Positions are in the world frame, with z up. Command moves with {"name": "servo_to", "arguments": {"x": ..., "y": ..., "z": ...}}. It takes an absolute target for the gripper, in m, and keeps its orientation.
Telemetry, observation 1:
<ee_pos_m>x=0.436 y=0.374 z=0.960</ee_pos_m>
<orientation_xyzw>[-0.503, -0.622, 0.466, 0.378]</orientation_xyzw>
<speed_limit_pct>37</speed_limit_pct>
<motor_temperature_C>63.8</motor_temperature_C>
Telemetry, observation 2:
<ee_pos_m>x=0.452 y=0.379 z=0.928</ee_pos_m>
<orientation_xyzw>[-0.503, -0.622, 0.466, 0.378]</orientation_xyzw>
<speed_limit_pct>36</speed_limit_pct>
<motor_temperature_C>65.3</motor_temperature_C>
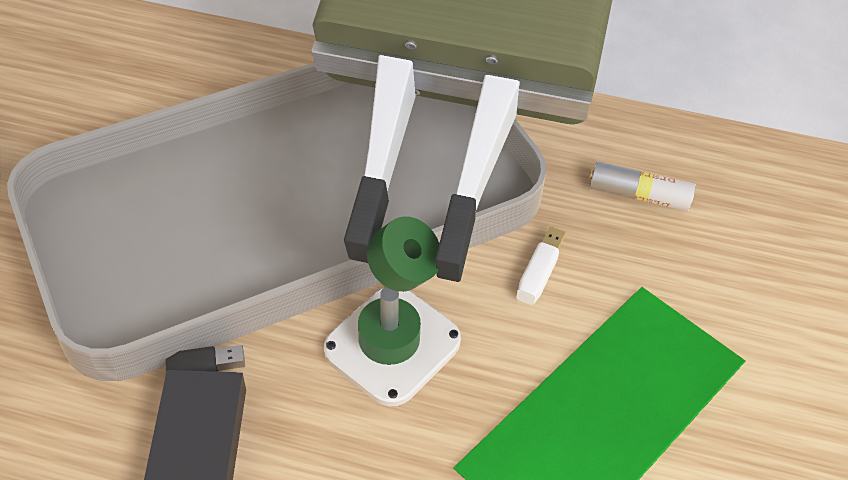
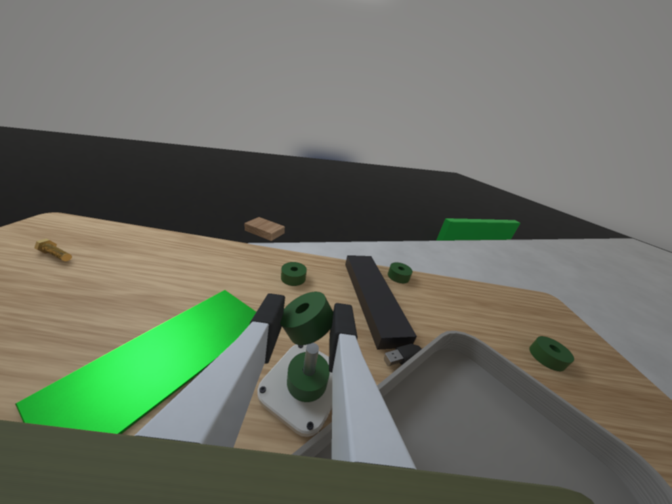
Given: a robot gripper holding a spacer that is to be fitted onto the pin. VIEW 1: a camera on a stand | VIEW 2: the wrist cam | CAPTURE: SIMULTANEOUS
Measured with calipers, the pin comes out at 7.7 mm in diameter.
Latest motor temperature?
65.3 C

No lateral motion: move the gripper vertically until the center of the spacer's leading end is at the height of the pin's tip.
{"name": "servo_to", "arguments": {"x": 0.452, "y": 0.379, "z": 0.907}}

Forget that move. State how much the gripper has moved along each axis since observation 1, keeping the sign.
x=0.016 y=0.005 z=-0.032

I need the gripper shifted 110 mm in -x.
{"name": "servo_to", "arguments": {"x": 0.342, "y": 0.379, "z": 0.928}}
